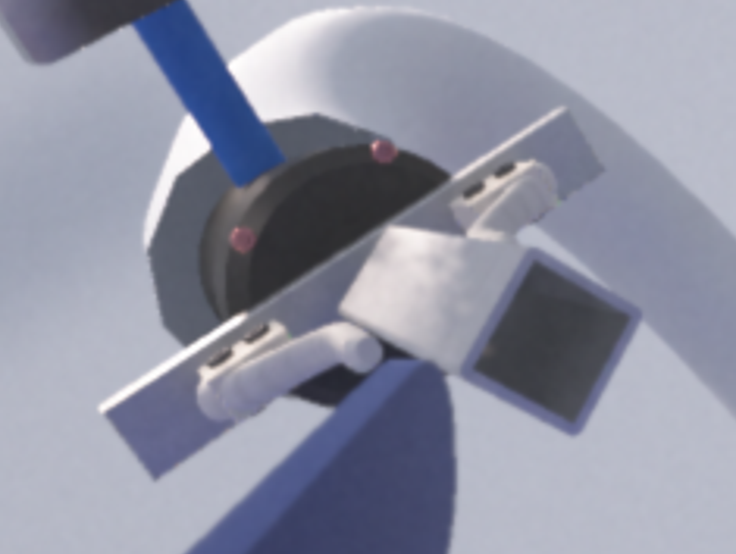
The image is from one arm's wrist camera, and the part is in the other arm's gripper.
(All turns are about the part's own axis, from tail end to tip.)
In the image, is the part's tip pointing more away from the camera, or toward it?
Toward
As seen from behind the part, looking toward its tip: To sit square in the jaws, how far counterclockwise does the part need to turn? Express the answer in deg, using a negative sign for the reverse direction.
+26.3
